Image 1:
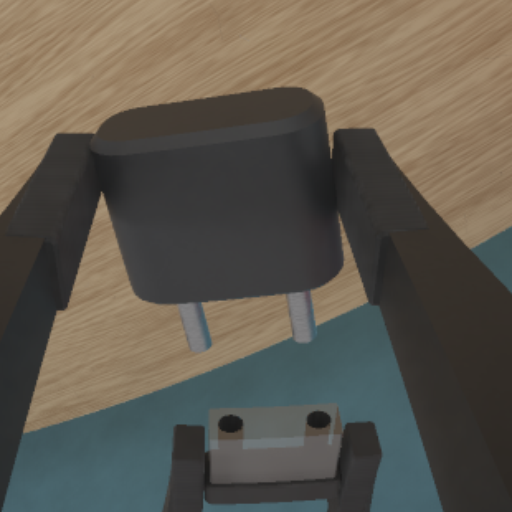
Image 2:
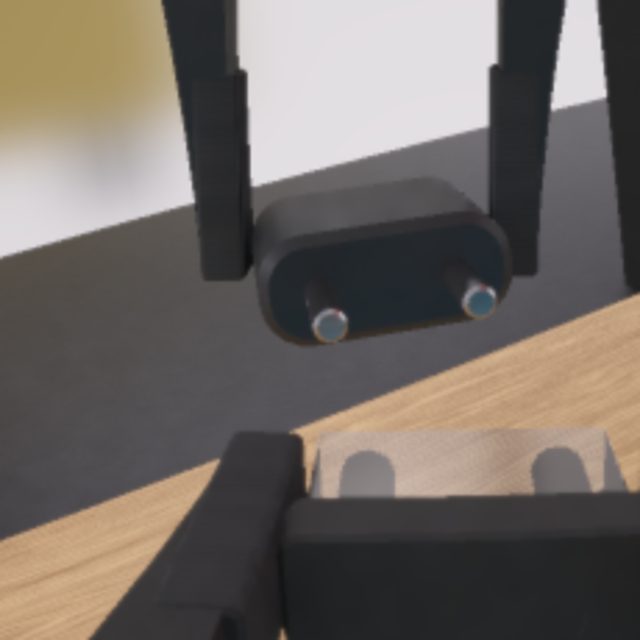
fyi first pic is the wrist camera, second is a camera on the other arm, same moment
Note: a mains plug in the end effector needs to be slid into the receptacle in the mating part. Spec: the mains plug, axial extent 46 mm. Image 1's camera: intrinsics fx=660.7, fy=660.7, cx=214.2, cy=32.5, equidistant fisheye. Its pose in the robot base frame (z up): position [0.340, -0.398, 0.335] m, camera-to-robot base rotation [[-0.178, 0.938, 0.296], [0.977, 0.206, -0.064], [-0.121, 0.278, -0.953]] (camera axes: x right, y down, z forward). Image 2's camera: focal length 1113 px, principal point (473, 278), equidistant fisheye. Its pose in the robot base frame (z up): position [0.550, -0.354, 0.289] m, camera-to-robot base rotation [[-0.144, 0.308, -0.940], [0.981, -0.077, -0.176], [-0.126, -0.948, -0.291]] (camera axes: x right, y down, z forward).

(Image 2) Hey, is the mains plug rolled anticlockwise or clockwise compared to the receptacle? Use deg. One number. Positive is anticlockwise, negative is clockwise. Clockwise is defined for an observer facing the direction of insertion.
-6
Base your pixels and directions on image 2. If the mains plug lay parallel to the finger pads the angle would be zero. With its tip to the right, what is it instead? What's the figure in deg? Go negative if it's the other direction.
+10
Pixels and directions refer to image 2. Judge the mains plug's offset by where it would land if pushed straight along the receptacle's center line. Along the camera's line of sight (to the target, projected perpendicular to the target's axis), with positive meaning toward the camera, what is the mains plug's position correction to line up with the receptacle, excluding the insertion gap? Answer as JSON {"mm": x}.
{"mm": -6.9}
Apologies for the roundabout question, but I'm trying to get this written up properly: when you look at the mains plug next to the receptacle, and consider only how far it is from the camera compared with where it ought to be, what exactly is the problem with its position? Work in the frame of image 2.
It's too close to the camera
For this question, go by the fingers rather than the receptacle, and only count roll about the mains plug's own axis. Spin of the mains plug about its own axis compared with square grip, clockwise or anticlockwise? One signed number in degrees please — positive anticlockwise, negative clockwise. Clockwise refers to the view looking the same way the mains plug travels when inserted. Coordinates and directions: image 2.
-6
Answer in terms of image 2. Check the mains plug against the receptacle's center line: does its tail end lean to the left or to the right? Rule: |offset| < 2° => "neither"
left
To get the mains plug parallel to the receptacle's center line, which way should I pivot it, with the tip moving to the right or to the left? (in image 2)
left
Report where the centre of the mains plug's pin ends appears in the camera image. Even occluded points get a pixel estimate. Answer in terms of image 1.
(252, 342)
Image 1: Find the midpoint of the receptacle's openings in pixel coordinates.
(274, 422)
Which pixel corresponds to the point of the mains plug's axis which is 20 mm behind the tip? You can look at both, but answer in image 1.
(233, 255)
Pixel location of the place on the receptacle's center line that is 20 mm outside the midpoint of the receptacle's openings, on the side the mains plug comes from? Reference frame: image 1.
(278, 358)
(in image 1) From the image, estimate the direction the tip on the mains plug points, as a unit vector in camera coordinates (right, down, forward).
[0.19, 0.95, 0.25]
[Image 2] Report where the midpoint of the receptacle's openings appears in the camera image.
(463, 473)
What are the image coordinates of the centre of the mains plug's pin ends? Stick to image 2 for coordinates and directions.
(406, 315)
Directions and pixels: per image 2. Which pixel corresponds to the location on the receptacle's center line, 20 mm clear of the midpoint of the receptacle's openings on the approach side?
(456, 398)
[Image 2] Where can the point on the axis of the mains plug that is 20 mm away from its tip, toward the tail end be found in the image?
(383, 273)
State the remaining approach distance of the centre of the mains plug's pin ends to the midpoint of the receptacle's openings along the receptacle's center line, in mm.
30.9 mm
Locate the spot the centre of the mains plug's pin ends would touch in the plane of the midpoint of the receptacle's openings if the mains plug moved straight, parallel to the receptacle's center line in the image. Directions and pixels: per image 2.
(404, 411)
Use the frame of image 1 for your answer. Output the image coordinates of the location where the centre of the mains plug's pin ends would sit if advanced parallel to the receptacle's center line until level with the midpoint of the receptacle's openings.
(249, 446)
